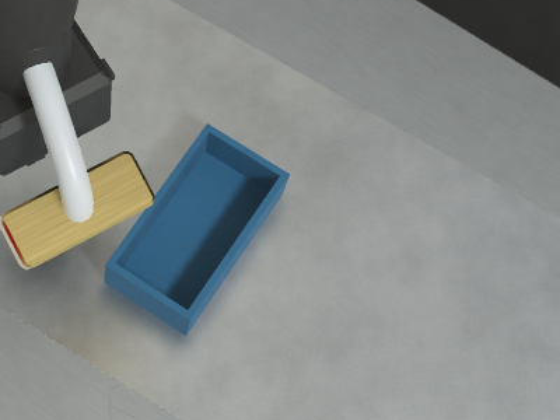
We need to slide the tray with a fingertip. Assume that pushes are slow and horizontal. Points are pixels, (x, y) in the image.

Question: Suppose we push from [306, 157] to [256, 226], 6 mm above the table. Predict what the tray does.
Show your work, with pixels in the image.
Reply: In the image, it goes mostly down.
The center of mass is at [196, 230]. Projected to the push's height, it's at [195, 234].
The push's line passes right of the center of mass.
Pushing down, right of the center of mass, turns it clockwise.
Answer: It slides, and turns clockwise by about 20° (seen from above).
